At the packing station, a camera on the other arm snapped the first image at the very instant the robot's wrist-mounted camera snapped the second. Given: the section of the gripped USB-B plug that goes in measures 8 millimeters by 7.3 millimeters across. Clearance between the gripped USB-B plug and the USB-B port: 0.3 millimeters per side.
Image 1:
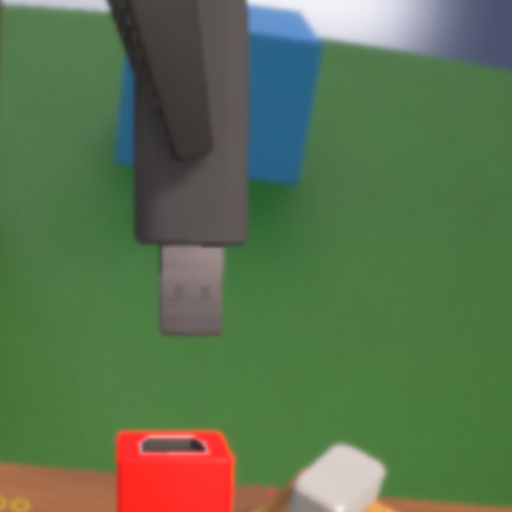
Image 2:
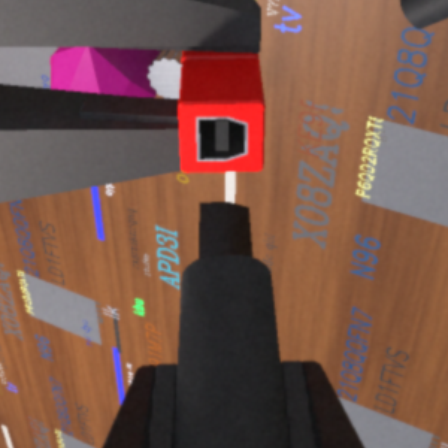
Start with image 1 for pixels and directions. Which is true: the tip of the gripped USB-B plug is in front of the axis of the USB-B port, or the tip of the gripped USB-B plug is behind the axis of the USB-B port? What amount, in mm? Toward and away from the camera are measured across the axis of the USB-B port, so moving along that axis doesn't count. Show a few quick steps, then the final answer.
Image 1: tip at x=188, y=331, USB-B port at x=172, y=444
Image 2: tip at x=224, y=220, USB-B port at x=222, y=139
Let g be the gap along the axis, d the offset away from image 1's camera, and s the offset to the right in image 1
s ≈ 1.9 mm
In image 1 it looks 15.3 mm out along the axis: 0.97 g + 0.26 d = 15.3
In image 2 it looks 0.0 mm across the axis (right is positive): 0.99 d - 0.1 s = 0.0
Solving: g = 15.7 mm, d = 0.2 mm
Answer: 0.2 mm behind
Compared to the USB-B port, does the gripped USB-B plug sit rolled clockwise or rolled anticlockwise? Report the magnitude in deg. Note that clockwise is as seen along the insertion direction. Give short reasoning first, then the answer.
Across its tip, its midline runs from x=159, y=331 to x=218, y=331
Matched to the USB-B port, that would run from x=159, y=331 to x=218, y=331
So it's rolled about 0°
Answer: 0°
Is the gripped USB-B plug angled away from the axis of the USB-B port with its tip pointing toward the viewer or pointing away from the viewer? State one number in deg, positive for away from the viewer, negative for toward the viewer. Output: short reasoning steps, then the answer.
If it were straight, the gripped USB-B plug would be seen about 81° from end-on
It's seen about 81° from end-on
Its tail end leans 81 - 81 = 0°
Answer: 0
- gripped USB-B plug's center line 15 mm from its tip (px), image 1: x=190, y=220
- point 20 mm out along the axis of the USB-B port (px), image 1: x=174, y=300
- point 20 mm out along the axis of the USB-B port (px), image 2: x=225, y=233
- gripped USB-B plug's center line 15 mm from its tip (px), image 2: x=227, y=313
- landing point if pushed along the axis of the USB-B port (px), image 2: x=222, y=148
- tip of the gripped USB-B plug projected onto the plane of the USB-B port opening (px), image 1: x=186, y=444
